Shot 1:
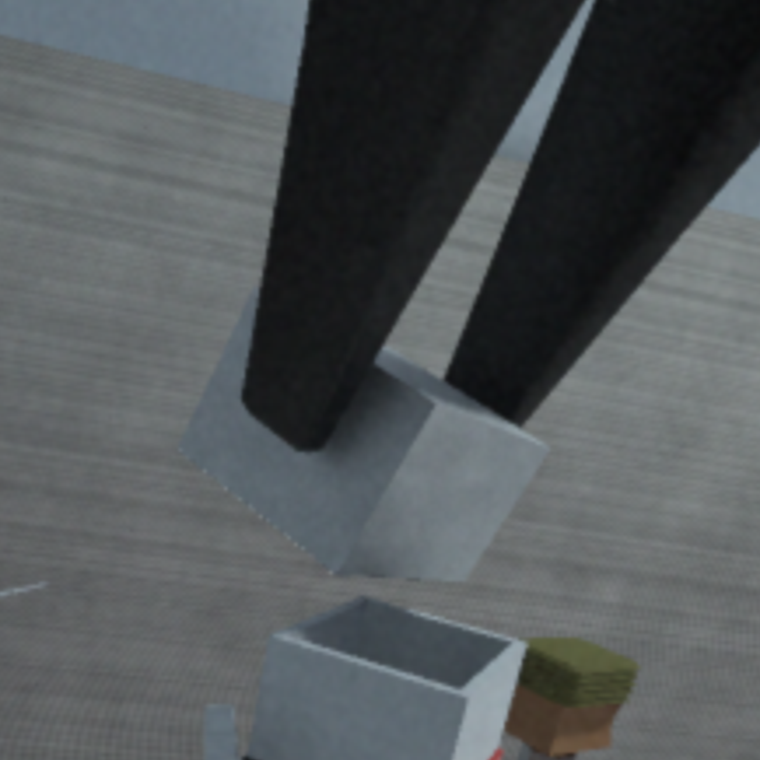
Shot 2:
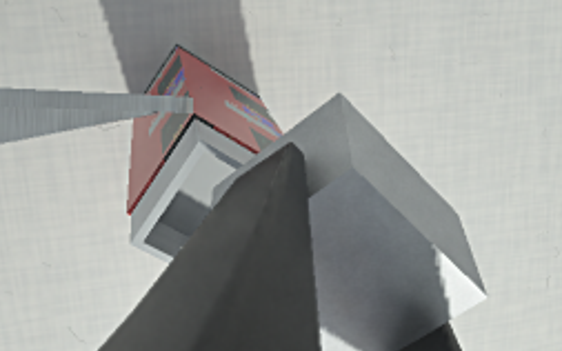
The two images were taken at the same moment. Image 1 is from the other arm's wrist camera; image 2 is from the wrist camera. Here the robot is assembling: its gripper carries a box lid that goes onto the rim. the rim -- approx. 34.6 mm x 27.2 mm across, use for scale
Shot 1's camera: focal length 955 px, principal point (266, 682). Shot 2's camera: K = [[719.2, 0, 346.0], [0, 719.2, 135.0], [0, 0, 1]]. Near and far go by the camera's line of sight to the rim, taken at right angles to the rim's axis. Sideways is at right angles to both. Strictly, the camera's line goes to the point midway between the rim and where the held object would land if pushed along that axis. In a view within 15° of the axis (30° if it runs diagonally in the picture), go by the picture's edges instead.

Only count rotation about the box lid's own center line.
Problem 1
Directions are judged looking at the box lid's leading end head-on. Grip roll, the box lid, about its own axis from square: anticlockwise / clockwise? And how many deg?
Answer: clockwise, 2°
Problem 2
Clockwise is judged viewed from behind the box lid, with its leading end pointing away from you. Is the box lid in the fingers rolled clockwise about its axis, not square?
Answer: no
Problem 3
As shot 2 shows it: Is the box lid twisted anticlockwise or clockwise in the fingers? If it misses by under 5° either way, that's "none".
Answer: none
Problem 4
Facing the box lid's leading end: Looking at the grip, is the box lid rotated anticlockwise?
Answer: no
